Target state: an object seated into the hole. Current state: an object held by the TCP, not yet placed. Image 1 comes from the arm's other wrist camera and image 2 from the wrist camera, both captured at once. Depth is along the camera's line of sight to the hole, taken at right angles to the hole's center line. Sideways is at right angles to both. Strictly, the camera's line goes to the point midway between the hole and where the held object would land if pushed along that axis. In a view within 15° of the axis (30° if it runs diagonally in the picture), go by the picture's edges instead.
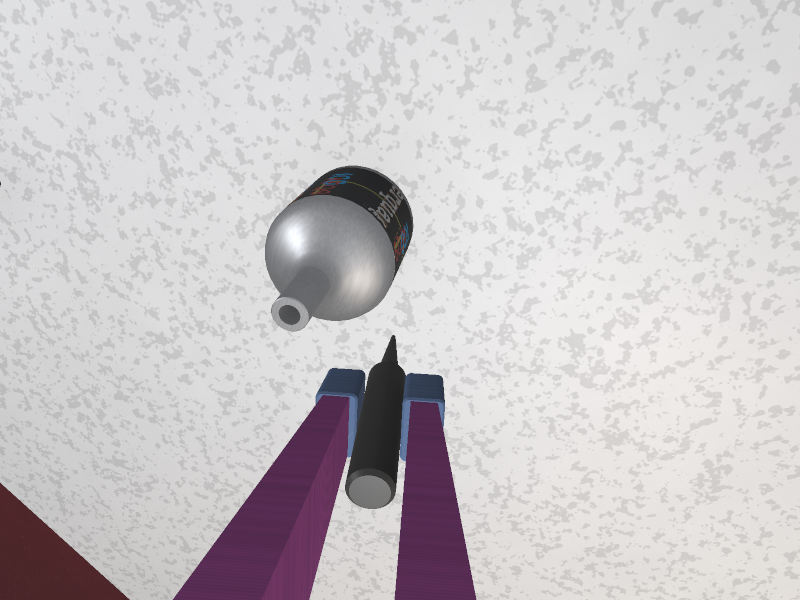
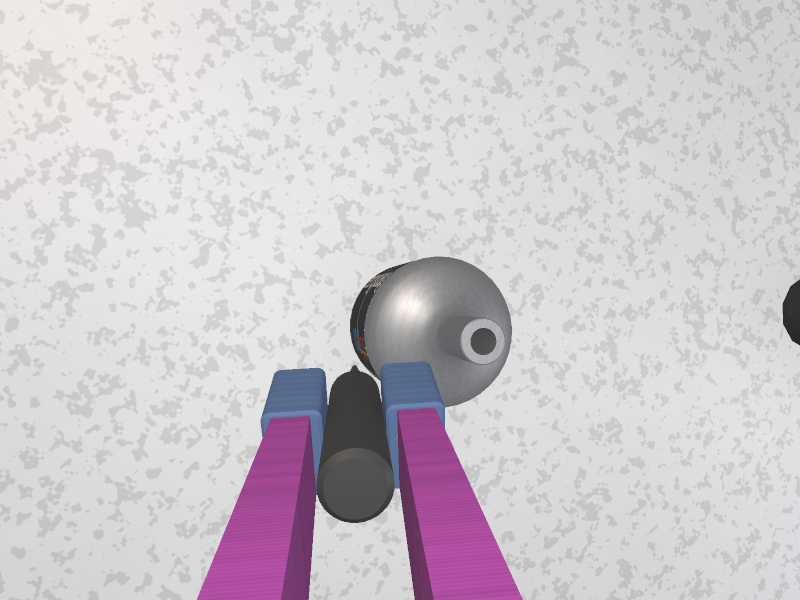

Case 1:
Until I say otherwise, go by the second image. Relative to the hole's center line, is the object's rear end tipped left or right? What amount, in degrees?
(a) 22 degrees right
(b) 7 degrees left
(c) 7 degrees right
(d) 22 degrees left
b

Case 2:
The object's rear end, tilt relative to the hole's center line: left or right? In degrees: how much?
7 degrees left

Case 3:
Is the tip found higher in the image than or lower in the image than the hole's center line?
lower

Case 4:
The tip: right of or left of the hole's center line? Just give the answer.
left

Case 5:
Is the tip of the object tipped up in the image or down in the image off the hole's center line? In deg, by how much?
6 degrees up

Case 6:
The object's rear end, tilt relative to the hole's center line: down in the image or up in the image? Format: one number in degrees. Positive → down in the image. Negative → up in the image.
+6
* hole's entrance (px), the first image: [289, 314]
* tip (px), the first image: [393, 336]
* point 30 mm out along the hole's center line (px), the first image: [255, 360]
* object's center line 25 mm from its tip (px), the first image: [387, 375]
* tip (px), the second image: [354, 367]
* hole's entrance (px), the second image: [483, 341]
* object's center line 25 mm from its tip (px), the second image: [354, 392]
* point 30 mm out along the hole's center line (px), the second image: [525, 350]
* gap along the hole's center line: 11 mm
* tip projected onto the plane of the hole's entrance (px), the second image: [350, 363]
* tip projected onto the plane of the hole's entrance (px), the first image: [399, 320]

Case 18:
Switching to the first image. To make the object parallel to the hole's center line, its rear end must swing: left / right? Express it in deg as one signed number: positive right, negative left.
-4
